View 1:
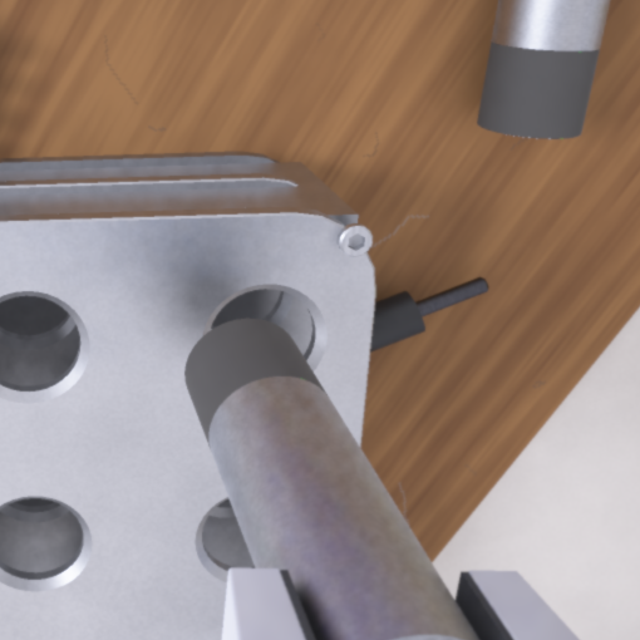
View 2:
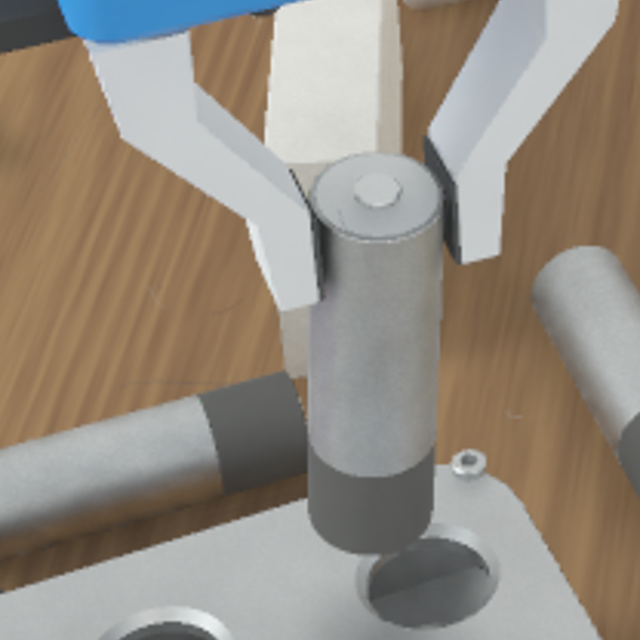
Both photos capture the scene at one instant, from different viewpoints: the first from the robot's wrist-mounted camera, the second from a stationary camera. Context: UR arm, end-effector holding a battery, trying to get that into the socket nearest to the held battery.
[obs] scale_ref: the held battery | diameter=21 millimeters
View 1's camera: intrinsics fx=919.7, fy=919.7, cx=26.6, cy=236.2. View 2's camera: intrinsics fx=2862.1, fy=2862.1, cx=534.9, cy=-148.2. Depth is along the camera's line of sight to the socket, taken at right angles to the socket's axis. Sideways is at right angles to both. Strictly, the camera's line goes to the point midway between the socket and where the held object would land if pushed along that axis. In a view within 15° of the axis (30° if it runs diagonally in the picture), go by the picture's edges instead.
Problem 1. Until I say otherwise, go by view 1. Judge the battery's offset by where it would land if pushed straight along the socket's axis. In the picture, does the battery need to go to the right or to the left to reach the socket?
It needs to go to the right.

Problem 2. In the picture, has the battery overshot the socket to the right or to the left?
It has overshot to the left.

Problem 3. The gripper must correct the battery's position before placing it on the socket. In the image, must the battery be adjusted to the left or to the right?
To the right

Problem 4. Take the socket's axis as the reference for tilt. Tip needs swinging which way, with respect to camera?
Away from the camera.

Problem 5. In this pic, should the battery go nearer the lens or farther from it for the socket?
Farther

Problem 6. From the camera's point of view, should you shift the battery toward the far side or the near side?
The far side

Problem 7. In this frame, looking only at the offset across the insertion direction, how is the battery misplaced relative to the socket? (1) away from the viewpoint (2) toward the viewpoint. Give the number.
2
